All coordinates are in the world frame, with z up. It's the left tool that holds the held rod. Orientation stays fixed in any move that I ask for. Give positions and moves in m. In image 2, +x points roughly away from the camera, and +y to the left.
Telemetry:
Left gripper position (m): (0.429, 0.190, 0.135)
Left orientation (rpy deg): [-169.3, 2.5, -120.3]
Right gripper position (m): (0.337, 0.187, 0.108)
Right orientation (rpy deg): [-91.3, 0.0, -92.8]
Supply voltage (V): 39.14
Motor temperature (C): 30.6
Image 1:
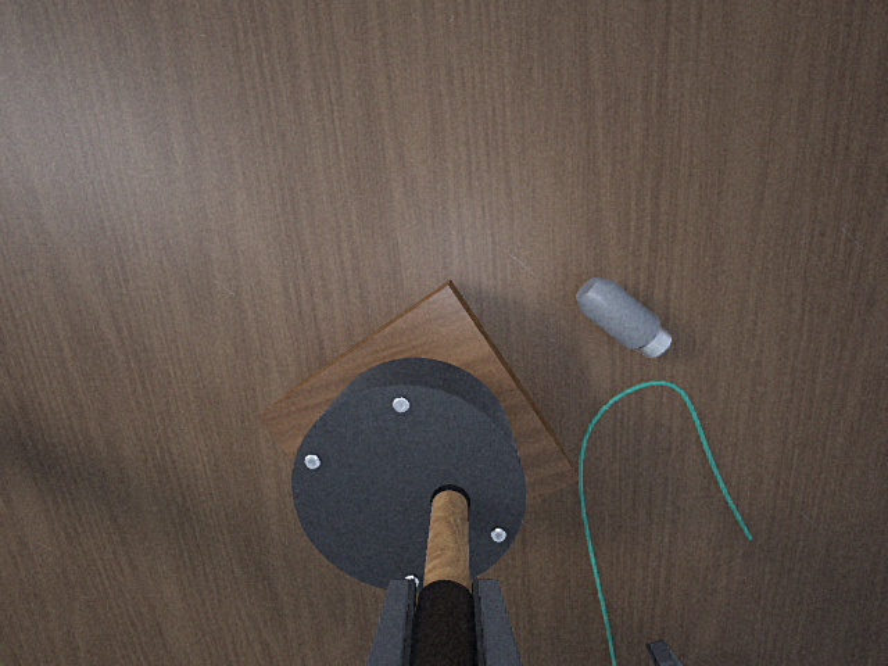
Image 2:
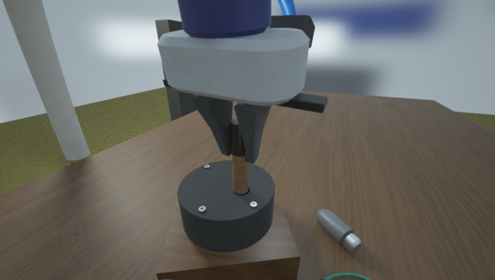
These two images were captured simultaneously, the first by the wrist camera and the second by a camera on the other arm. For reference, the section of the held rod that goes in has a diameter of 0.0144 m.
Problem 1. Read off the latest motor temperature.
30.6 C
